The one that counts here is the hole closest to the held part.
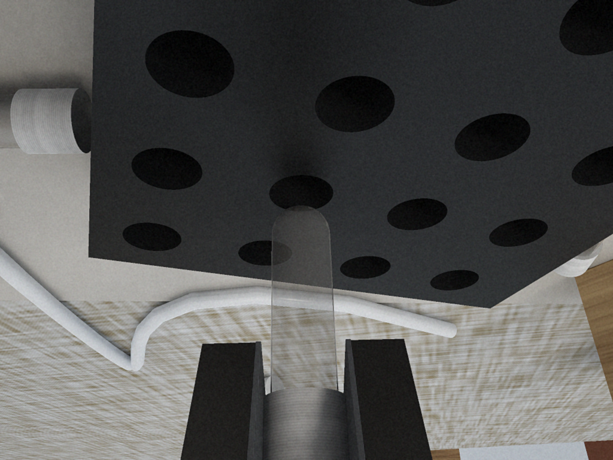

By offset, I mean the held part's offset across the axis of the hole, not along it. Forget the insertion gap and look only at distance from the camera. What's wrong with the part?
Too far from the camera.
